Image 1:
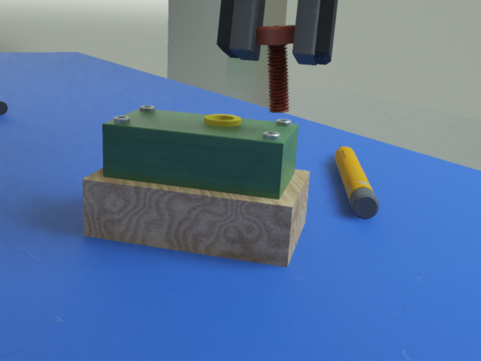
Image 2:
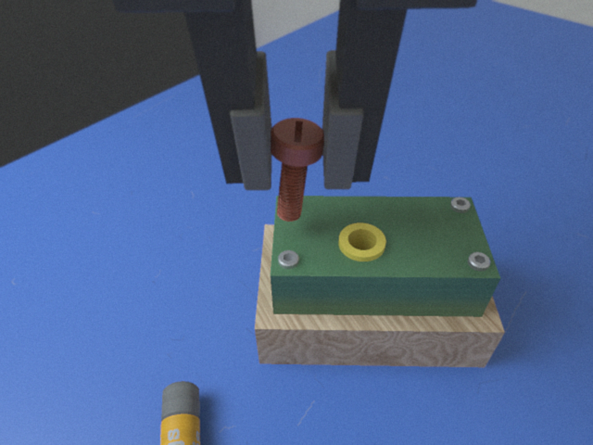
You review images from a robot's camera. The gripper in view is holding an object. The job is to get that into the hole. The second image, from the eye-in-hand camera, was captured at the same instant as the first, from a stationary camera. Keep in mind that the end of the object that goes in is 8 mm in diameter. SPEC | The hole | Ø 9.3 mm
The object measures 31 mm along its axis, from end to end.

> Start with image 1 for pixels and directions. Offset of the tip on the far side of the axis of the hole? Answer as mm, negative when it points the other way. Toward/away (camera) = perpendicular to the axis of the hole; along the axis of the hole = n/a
-10.5

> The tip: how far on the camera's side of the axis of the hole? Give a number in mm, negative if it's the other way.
10.5

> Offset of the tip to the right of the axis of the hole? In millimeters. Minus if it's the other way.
21.9

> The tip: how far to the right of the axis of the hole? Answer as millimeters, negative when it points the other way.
21.9
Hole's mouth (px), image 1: (222, 117)
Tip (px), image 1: (279, 111)
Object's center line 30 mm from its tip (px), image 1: (276, 29)
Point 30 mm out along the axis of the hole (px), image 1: (226, 41)
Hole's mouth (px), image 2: (362, 239)
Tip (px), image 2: (288, 213)
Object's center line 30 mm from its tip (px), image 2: (298, 135)
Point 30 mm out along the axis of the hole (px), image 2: (372, 165)
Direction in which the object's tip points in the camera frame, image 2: [-0.09, 0.71, 0.70]
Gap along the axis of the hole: 5.9 mm
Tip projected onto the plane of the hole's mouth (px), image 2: (289, 226)
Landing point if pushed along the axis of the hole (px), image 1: (278, 126)
